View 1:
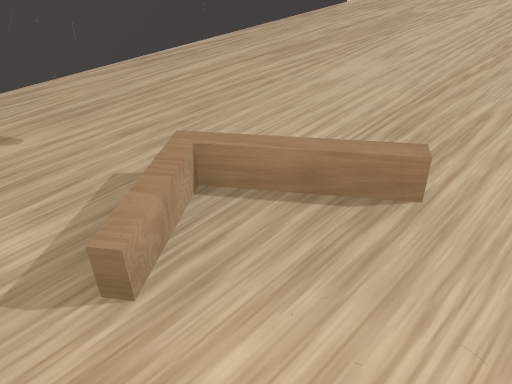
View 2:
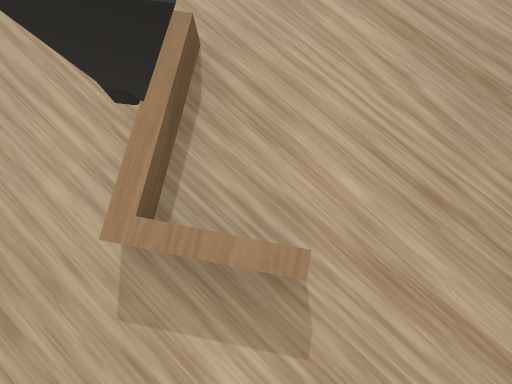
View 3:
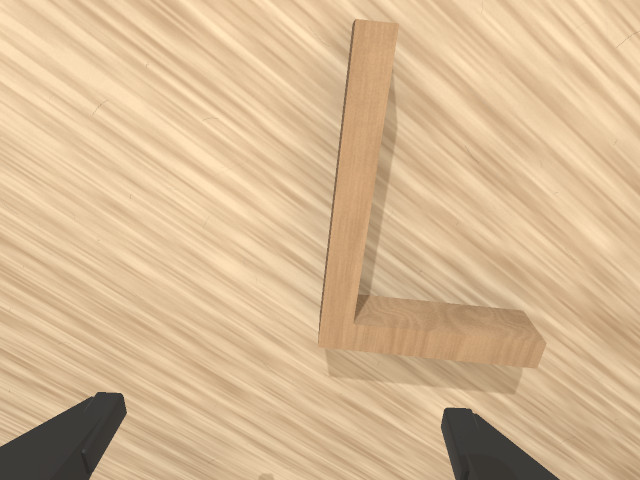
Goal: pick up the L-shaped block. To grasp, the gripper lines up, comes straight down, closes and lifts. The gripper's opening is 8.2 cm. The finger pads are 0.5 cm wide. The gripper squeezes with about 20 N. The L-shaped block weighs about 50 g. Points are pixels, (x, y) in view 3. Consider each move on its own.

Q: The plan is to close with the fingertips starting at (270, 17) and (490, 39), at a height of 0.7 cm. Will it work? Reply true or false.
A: true

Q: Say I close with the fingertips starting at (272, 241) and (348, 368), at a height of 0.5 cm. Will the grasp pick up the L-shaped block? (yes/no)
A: no

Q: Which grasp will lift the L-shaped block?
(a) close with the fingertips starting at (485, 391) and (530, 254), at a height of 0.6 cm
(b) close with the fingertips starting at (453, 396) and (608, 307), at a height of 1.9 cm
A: (a)
